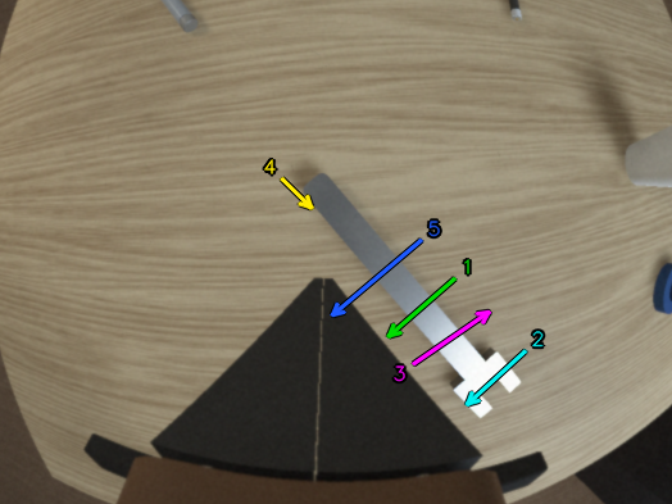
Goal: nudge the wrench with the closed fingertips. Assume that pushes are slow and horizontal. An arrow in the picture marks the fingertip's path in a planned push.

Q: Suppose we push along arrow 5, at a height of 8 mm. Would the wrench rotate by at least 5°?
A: Yes.
